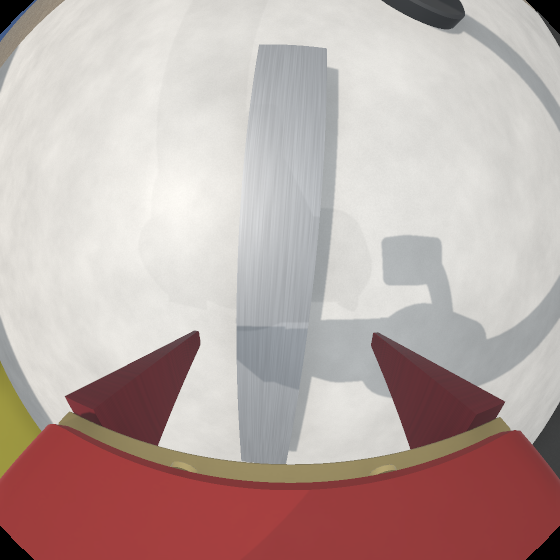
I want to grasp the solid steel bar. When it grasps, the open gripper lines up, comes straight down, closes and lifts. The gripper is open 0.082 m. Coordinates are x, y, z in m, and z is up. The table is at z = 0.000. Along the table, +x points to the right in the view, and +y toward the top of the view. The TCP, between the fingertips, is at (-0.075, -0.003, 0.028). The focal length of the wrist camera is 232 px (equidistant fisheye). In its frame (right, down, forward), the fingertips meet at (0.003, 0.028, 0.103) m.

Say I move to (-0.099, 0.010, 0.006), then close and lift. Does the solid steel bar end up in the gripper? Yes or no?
Yes

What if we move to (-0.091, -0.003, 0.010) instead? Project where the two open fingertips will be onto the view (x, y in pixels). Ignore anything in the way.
(186, 320) and (334, 323)
